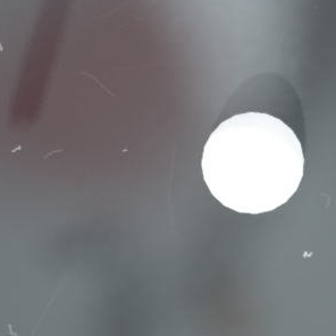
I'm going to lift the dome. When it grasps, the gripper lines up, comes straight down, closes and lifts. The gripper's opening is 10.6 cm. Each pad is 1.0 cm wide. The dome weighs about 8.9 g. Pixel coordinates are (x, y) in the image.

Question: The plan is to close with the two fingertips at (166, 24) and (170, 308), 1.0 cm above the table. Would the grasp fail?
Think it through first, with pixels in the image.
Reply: Way in: clear.
Between the pads: nothing. They close 0.9 cm to the side of it.
Answer: Yes
